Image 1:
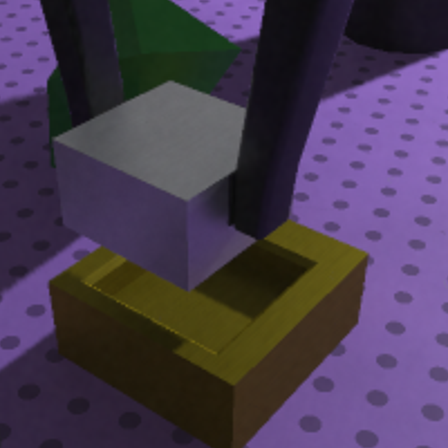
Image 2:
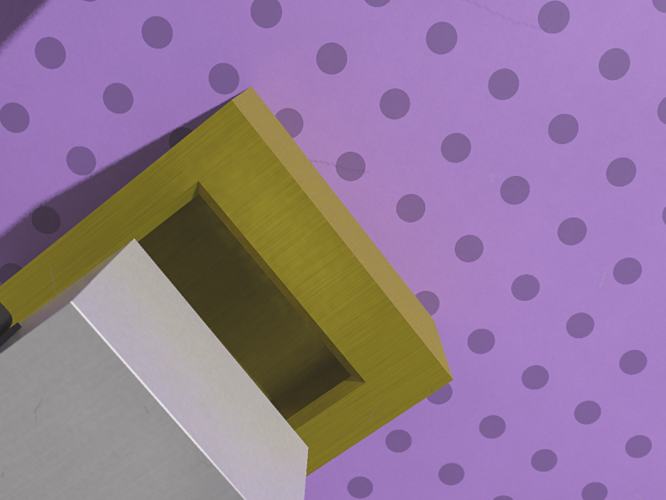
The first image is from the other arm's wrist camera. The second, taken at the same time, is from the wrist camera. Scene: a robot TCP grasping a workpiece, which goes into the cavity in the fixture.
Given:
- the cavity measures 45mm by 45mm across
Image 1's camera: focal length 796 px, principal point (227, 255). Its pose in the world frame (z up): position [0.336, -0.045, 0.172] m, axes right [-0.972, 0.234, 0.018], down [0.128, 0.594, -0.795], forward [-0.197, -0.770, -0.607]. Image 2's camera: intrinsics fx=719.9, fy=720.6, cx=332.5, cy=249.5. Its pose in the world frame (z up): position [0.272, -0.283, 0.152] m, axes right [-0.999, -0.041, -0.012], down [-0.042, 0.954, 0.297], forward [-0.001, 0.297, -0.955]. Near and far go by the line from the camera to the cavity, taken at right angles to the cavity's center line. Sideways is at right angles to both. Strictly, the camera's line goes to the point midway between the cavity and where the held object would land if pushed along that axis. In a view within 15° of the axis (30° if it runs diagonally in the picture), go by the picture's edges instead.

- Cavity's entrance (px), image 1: (201, 271)
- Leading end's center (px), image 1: (179, 219)
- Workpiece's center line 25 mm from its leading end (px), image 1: (177, 137)
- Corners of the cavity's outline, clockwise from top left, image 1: (90, 280), (189, 210), (308, 263), (216, 347)
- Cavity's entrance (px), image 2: (184, 359)
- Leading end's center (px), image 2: (119, 419)
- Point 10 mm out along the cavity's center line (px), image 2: (172, 384)
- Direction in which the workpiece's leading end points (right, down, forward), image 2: [0.01, -0.29, 0.96]
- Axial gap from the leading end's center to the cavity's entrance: 20 mm
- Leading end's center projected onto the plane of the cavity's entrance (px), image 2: (150, 363)
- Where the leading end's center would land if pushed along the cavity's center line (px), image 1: (180, 277)
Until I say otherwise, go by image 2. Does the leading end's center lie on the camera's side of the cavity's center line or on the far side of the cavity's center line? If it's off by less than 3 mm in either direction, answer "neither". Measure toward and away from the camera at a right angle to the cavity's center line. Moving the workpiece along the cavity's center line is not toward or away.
Far side
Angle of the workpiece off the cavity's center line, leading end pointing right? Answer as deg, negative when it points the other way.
0
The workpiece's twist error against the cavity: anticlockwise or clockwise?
The twist error is clockwise.
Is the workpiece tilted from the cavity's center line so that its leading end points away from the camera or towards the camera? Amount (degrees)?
0 degrees
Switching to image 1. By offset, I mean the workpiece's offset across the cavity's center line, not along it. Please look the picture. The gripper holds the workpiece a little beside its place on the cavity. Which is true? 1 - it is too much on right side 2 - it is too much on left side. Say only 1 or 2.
2
